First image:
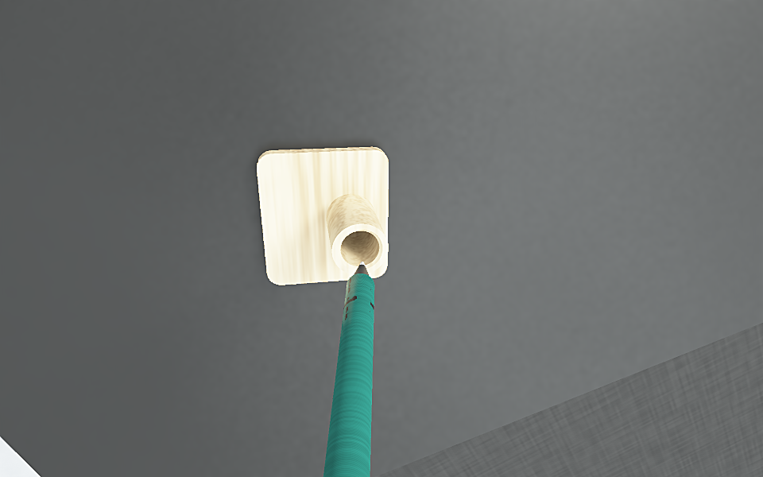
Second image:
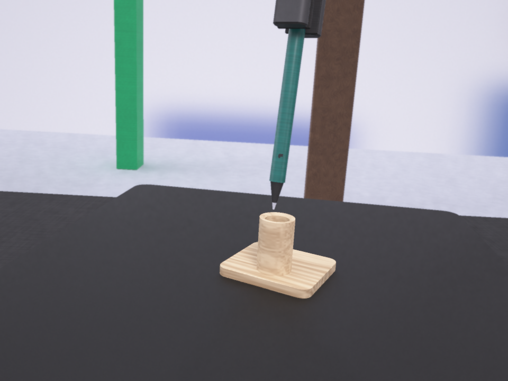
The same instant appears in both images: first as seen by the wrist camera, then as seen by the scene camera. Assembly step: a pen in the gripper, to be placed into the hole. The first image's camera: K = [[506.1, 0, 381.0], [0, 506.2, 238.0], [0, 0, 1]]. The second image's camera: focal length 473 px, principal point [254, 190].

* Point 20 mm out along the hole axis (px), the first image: [367, 275]
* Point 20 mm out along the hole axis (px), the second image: [279, 185]
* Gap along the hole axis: 4.6 mm
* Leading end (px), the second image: [273, 209]
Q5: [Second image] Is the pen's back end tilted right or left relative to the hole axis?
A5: Right
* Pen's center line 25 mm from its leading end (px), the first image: [359, 297]
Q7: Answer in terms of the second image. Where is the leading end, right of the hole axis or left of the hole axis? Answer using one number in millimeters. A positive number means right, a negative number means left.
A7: -2.8
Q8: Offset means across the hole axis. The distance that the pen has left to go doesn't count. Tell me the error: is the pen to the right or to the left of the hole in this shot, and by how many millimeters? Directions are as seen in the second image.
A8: To the left, 2.8 millimeters
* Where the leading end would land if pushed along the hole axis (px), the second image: [272, 216]
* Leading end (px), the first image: [362, 262]
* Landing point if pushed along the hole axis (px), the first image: [360, 257]
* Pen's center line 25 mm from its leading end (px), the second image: [278, 168]
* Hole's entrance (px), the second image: [277, 217]
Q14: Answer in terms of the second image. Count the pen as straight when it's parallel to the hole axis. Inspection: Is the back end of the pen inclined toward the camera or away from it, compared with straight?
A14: The back end is inclined 9° away from the camera.
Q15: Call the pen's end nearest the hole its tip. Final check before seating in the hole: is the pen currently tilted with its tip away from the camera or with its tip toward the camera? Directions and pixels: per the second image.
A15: It is tilted with its tip 9° toward the camera.
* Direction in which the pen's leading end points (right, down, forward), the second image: [-0.13, 0.99, 0.10]
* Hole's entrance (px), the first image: [360, 250]
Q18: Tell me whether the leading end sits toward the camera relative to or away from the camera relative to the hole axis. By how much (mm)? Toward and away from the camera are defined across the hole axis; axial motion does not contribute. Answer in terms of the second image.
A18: 1.1 mm away
